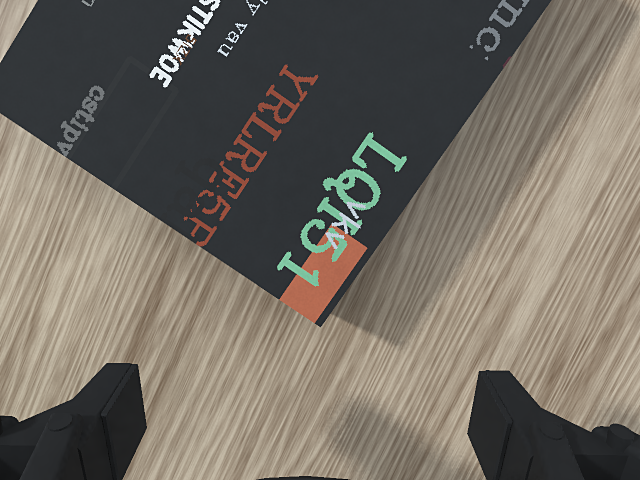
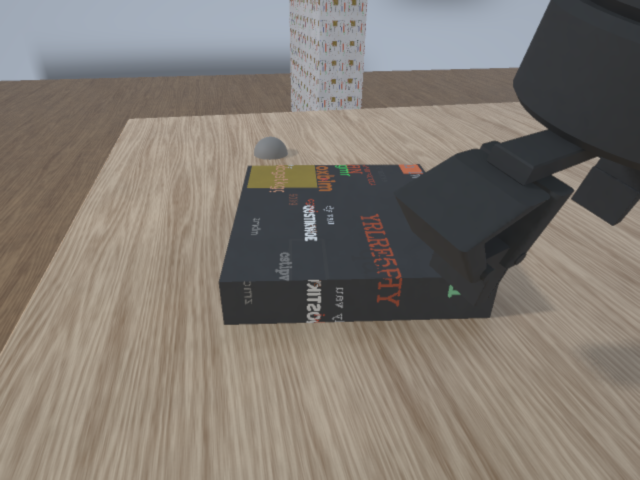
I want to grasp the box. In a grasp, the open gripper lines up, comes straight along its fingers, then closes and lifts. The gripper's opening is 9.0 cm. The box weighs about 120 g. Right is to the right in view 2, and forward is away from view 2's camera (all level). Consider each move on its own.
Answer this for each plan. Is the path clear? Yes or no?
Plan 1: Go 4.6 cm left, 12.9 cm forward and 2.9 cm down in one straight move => No
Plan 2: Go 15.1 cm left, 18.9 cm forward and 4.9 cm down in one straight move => No
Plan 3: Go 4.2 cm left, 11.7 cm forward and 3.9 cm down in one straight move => No
